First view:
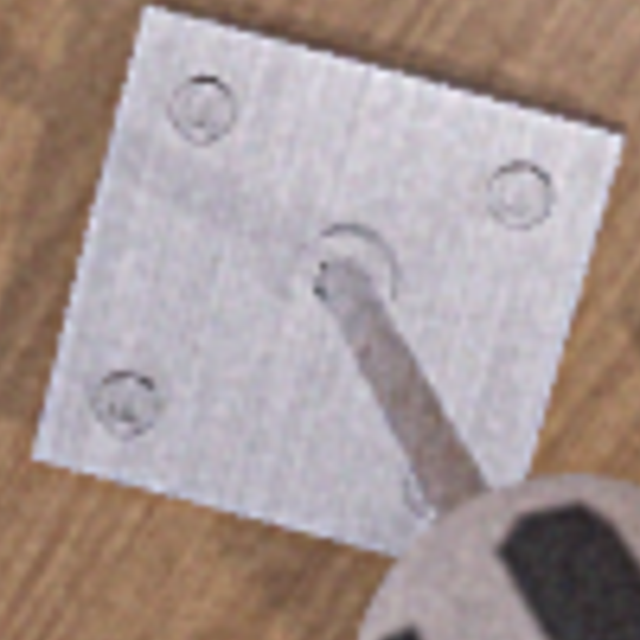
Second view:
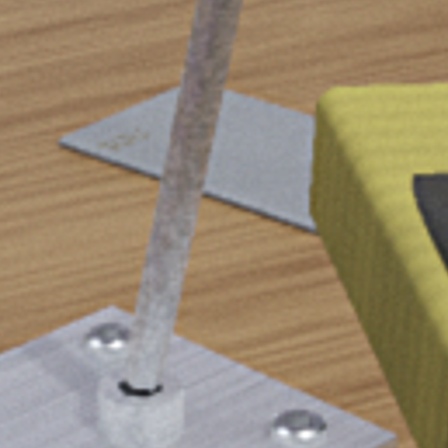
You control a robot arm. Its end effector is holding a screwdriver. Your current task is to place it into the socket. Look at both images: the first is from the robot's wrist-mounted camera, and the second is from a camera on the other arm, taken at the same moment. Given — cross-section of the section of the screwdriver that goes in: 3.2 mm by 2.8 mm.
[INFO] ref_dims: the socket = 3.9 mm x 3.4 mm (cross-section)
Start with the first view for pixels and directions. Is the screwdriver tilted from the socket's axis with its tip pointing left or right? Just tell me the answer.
Left
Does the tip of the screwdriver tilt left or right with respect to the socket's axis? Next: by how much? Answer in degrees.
Left, 13°
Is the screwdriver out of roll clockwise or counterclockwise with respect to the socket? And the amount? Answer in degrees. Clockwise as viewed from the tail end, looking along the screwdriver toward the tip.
Can't tell exactly from this view: probably between 0° and 31° counterclockwise. A closer look or another angle would help.
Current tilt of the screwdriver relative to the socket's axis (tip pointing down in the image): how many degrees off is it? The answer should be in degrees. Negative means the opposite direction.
-4
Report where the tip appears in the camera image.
(342, 282)
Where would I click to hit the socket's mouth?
(342, 284)
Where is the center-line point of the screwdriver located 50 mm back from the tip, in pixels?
(467, 508)
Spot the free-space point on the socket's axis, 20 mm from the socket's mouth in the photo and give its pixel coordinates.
(307, 345)
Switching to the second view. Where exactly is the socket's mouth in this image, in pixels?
(140, 386)
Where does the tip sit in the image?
(142, 380)
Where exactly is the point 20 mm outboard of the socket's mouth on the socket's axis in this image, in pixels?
(137, 154)
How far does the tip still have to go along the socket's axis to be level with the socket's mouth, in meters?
0.0005 m
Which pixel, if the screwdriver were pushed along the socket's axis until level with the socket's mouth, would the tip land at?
(142, 385)
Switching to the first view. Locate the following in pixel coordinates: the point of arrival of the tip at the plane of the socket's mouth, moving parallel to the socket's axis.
(343, 280)
